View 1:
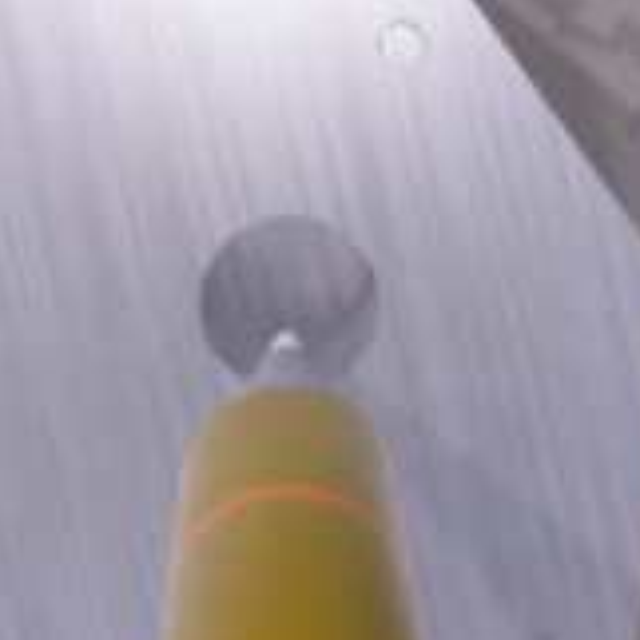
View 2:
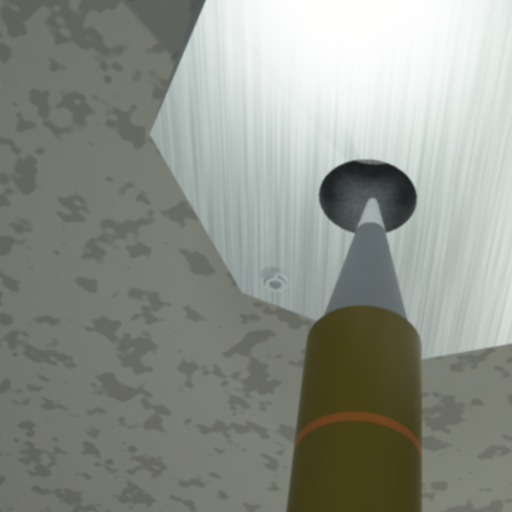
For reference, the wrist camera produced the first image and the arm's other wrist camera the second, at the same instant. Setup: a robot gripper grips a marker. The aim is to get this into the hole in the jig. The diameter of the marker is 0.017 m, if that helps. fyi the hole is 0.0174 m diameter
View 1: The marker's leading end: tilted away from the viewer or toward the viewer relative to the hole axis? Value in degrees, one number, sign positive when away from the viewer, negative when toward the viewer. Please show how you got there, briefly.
If it were straight, the marker would be seen about 16° from end-on
It's seen about 19° from end-on
Its back end leans 19 - 16 = 3° away from the viewer, so its leading end points toward the viewer
Answer: -3
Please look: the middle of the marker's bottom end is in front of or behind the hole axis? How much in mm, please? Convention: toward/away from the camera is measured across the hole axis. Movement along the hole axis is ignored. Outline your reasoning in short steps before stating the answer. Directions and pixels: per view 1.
View 1: leading end at [286, 339], hole at [289, 303]
View 2: leading end at [372, 202], hole at [367, 198]
Let g be the gap along the axis, d the offset away from view 1's camera, and s the offset to the right in view 1
s ≈ -0.4 mm
In view 1 it looks 3.3 mm out along the axis: 0.26 g + 0.96 d = 3.3
In view 2 it looks 0.6 mm out along the axis: 0.64 g - 0.75 d - 0.16 s = 0.6
Solving: g = 3.7 mm, d = 2.4 mm
Answer: behind, 2.4 mm
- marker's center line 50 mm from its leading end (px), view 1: [289, 572]
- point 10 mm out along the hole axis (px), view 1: [290, 333]
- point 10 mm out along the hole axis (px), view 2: [364, 235]
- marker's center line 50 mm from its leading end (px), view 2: [359, 425]
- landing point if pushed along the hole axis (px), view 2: [373, 188]
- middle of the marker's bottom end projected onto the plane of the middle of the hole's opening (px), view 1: [286, 329]
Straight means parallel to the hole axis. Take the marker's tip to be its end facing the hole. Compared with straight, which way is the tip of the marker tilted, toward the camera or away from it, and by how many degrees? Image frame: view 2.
Away from the camera, 3°
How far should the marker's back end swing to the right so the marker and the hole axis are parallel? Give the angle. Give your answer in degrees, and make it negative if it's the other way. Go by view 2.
-1
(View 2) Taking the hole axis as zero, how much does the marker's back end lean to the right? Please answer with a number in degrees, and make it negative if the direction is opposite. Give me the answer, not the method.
1
